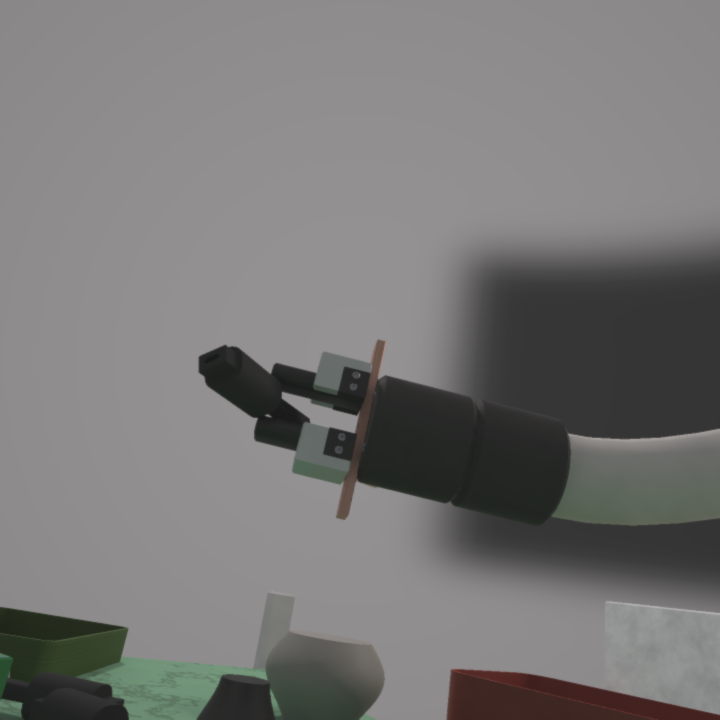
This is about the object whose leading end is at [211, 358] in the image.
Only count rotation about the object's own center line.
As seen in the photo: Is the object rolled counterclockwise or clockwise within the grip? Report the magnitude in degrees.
counterclockwise, 22 degrees
